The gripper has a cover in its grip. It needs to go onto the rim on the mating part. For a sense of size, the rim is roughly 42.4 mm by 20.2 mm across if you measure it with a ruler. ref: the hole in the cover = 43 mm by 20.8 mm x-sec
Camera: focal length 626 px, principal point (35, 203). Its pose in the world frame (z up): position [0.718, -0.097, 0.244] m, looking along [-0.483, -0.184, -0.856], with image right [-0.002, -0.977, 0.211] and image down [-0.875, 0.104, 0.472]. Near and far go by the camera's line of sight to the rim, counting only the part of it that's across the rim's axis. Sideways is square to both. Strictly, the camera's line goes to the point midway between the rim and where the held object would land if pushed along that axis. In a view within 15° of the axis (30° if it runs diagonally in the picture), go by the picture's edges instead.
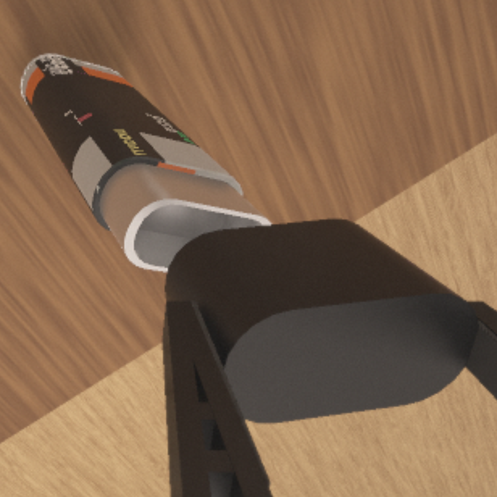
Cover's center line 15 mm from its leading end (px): (306, 312)
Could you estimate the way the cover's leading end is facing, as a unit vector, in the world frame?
[-0.09, -0.07, -0.99]
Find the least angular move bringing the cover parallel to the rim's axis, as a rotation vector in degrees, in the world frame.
[4, -5, 0]
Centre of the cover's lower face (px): (268, 273)
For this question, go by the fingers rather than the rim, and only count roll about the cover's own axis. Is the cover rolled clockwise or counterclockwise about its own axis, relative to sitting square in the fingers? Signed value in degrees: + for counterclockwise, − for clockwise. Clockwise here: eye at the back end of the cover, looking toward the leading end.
2
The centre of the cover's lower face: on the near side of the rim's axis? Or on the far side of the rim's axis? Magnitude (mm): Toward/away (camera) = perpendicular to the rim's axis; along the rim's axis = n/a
Near side, 5.0 mm
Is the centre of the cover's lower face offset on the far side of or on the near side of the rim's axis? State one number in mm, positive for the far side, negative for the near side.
-5.0
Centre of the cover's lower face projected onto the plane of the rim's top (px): (212, 213)
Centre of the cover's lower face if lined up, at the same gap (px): (254, 304)
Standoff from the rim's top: 25.9 mm
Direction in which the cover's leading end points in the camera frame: [-0.14, -0.40, 0.91]
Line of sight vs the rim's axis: 42 degrees
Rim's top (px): (202, 242)
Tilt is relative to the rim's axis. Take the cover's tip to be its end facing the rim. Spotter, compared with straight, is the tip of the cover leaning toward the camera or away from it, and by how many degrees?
Away from the camera, 7°
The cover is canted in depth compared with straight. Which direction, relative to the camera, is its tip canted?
Away from the camera
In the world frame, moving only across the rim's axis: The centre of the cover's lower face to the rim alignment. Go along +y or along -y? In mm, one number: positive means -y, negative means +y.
-1.8
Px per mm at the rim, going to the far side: 3.0
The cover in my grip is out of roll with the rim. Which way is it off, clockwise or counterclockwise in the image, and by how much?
Counterclockwise, by 19°.
